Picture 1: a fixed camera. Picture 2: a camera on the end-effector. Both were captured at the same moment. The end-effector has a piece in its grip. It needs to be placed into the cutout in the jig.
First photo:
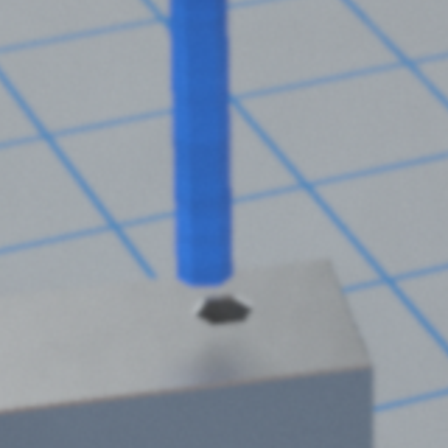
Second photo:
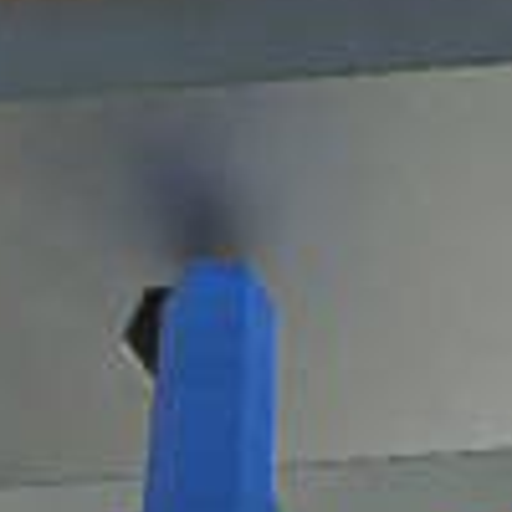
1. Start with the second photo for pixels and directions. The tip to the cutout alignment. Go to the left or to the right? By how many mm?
3 mm left
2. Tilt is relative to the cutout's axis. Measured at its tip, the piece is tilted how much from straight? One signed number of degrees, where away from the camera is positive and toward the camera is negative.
-8°
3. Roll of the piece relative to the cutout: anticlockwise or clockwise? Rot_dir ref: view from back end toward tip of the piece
clockwise
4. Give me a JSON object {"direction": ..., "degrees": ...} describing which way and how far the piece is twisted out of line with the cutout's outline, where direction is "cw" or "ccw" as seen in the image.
{"direction": "cw", "degrees": 5}
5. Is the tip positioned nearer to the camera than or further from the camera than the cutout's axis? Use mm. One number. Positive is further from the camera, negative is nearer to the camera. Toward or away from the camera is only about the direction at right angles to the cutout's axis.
-4
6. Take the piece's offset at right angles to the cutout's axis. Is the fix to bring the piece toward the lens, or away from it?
Away from the lens, 4 mm.
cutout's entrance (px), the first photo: (223, 309)
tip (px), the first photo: (204, 277)
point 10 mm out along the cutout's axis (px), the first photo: (221, 242)
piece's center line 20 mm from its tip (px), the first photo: (201, 129)
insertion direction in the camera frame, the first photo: [-0.03, 0.86, 0.51]
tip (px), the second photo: (218, 304)
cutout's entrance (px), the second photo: (178, 336)
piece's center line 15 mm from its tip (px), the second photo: (212, 403)
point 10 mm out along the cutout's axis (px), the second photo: (177, 379)
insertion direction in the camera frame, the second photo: [0.00, -0.15, 0.99]
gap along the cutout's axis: 8 mm
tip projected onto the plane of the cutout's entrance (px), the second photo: (217, 274)
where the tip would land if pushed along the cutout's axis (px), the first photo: (206, 328)
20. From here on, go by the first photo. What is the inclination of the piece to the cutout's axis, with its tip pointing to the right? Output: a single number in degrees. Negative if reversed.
-1
